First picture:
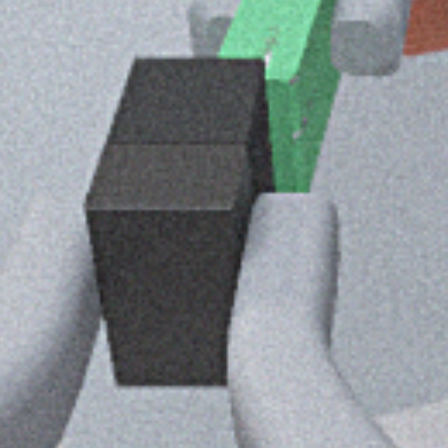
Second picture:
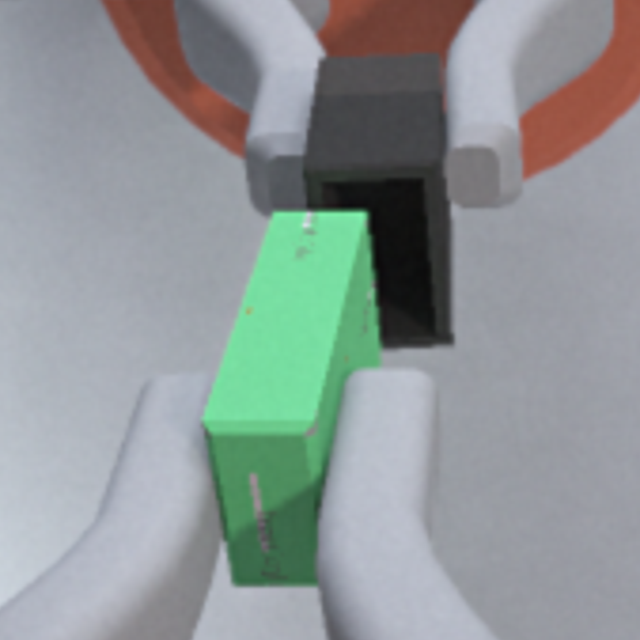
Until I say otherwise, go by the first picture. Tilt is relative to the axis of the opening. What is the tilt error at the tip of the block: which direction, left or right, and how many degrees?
Left, 4°
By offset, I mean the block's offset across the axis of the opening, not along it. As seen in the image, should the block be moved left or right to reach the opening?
Left
